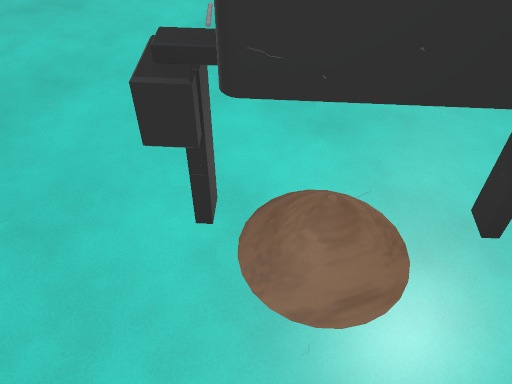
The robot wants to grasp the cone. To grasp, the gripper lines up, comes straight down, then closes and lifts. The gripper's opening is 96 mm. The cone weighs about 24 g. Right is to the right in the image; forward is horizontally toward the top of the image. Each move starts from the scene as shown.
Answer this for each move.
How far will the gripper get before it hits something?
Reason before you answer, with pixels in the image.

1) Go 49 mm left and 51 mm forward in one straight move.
Path of the gripper's tip: (344, 217) to (220, 131)
Height above the table: 21 mm to 21 mm
Nothing is in the way.
Answer: All the way

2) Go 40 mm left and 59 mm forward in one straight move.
Path of the gripper's tip: (344, 217) to (240, 120)
Height above the table: 21 mm to 21 mm
Nothing is in the way.
Answer: All the way
